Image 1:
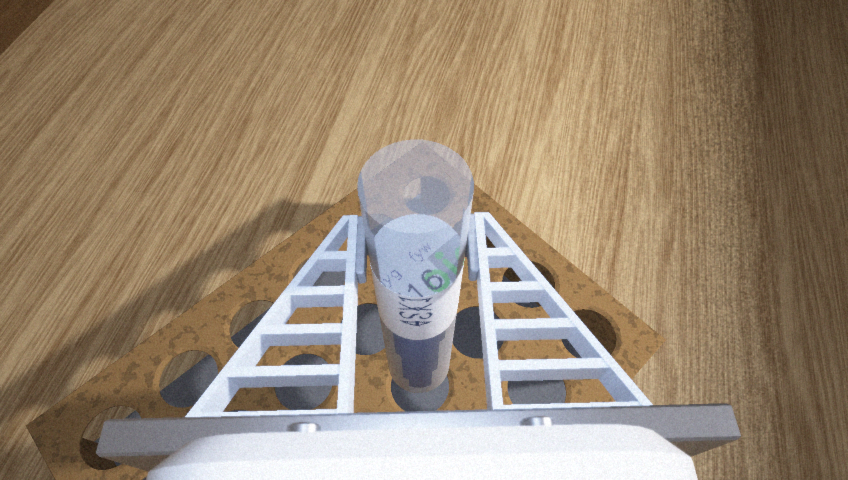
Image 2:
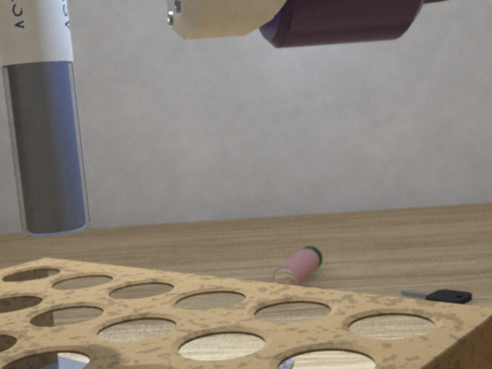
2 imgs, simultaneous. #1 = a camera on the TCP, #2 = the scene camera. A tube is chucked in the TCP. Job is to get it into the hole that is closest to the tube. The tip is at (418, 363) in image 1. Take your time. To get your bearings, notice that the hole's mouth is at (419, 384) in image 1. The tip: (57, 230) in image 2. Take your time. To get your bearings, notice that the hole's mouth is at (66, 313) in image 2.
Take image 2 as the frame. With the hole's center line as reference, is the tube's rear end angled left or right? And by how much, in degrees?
0°
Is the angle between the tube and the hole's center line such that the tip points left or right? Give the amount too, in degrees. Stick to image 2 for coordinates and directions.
0°
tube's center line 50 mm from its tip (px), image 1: (417, 309)
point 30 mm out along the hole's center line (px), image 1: (419, 362)
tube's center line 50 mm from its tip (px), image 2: (39, 80)
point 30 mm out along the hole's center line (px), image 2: (56, 226)
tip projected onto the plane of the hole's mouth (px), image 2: (66, 313)
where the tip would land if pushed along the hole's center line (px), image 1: (419, 384)
